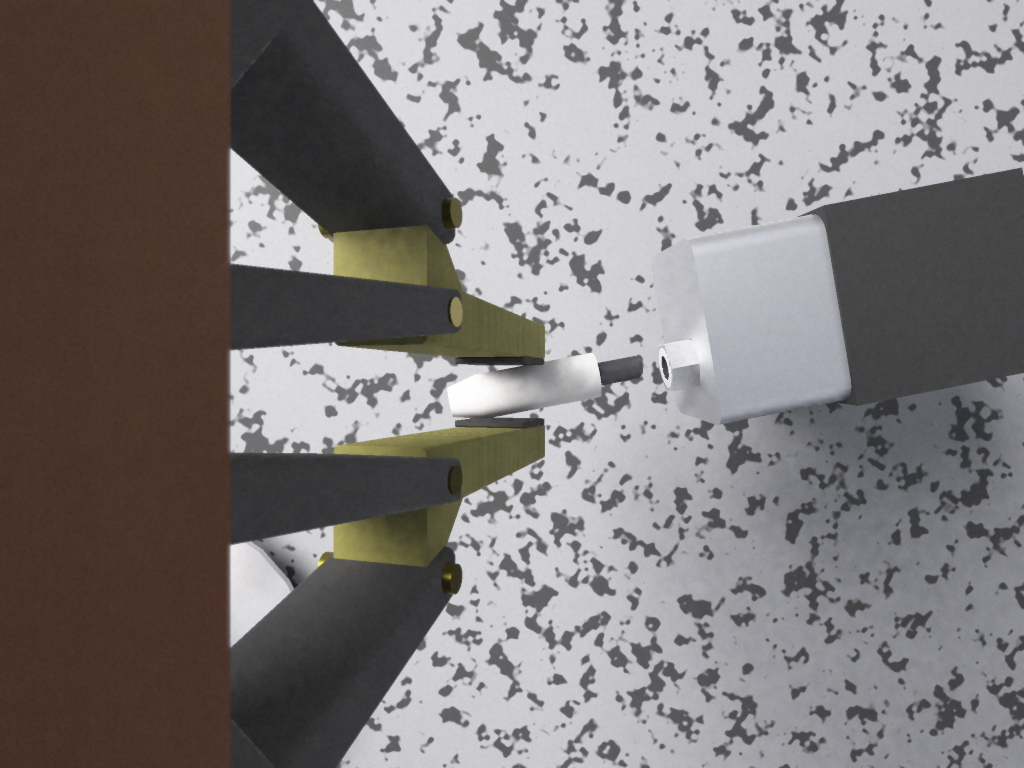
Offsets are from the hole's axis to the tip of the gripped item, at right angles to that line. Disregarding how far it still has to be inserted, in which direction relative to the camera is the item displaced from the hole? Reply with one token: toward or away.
toward

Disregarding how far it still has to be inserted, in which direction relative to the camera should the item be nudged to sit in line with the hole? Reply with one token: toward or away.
away

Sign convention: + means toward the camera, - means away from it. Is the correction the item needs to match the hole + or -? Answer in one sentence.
The correction is -.

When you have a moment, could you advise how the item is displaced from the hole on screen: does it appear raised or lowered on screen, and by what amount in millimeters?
Raised, 1.5 mm
